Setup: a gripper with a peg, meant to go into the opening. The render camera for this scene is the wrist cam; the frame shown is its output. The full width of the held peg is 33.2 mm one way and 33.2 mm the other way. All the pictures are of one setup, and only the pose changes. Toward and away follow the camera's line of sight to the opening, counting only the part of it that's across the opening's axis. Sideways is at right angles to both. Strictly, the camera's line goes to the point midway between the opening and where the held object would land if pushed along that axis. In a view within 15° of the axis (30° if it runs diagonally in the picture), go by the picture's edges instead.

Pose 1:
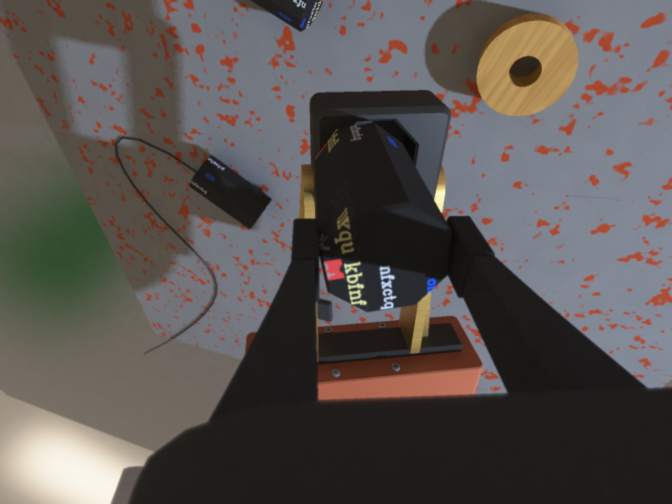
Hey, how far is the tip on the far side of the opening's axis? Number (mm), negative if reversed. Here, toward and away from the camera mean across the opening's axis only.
-2.2
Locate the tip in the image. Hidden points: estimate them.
(360, 167)
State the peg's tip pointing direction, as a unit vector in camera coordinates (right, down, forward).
[-0.05, -0.57, 0.82]
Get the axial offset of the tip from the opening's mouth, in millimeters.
2.3 mm

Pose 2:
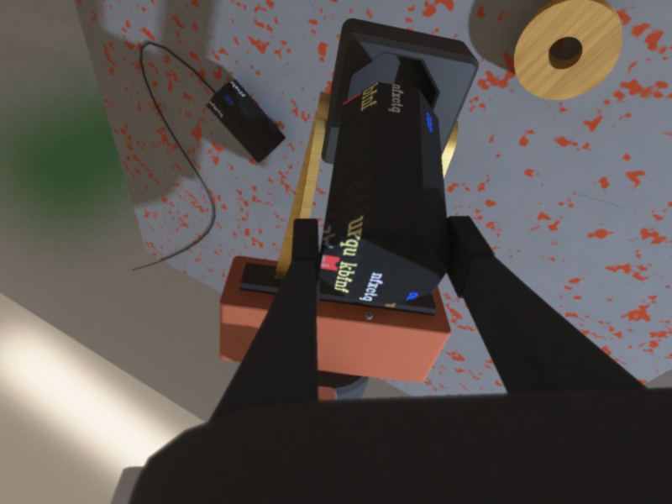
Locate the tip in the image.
(386, 126)
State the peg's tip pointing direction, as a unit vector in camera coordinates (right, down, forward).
[0.11, -0.80, 0.59]
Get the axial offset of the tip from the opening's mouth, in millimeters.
19.6 mm

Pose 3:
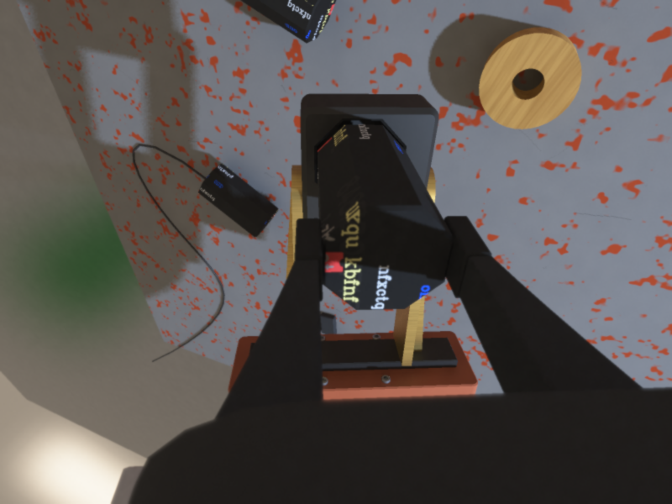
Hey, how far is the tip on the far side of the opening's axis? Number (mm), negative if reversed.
0.0
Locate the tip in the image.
(360, 167)
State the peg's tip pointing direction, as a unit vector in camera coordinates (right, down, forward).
[-0.05, -0.57, 0.82]
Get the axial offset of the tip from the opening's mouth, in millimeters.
2.7 mm

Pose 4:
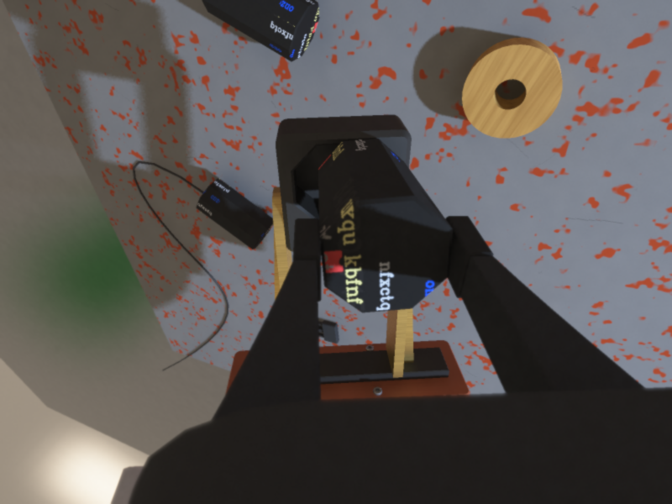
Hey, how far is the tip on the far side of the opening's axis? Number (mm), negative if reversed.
-0.7
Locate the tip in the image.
(361, 181)
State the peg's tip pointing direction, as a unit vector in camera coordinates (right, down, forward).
[-0.03, -0.47, 0.88]
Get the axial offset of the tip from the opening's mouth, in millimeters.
2.0 mm

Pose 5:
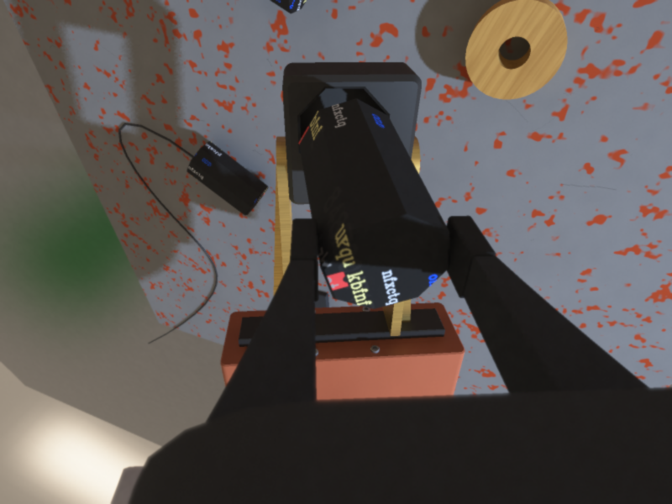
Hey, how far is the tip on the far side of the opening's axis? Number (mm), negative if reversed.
0.0
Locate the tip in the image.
(346, 144)
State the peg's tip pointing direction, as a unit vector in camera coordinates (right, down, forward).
[-0.15, -0.70, 0.70]
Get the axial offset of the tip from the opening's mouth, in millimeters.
10.8 mm

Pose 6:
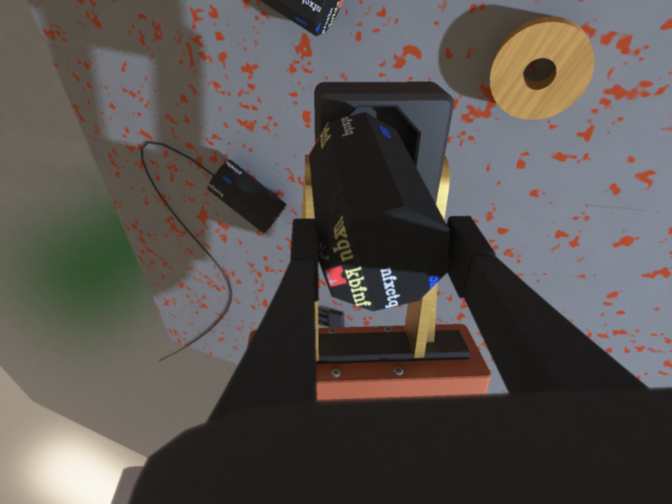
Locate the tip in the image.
(355, 157)
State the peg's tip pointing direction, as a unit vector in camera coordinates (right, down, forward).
[-0.08, -0.63, 0.77]
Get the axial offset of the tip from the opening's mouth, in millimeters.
5.1 mm
